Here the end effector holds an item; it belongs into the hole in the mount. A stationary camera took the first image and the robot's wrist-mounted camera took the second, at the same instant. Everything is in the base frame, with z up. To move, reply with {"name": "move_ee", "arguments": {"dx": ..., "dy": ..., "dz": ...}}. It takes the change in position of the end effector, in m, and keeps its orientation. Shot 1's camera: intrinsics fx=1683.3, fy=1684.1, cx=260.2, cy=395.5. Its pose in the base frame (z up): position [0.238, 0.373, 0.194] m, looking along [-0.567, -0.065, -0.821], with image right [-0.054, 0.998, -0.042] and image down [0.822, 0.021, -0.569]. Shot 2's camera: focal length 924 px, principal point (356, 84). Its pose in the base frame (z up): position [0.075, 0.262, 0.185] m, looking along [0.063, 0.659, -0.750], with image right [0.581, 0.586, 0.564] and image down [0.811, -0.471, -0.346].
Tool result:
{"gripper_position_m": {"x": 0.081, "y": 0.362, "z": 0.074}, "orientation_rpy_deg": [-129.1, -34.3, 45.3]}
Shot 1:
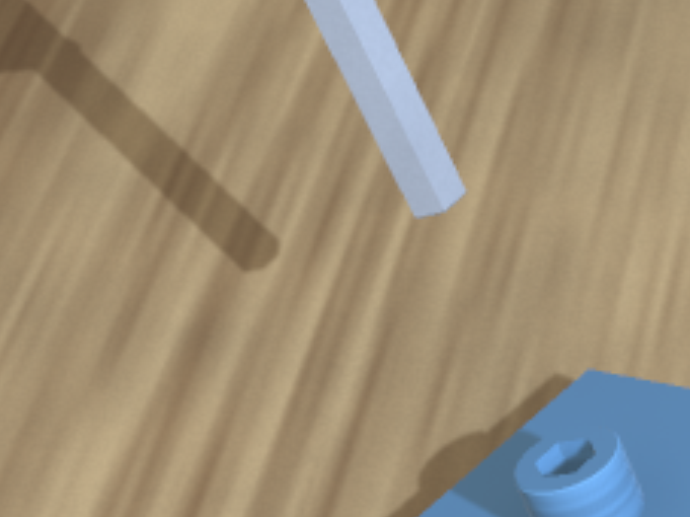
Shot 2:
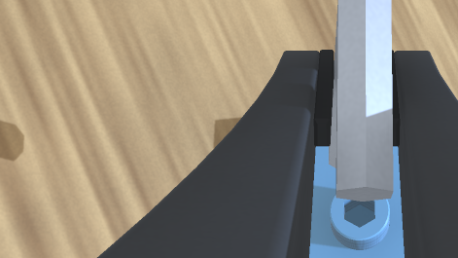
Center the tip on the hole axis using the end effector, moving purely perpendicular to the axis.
{"name": "move_ee", "arguments": {"dx": 0.001, "dy": 0.001, "dz": 0.001}}
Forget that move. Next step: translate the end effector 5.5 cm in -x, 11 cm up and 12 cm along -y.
{"name": "move_ee", "arguments": {"dx": -0.055, "dy": -0.120, "dz": 0.110}}
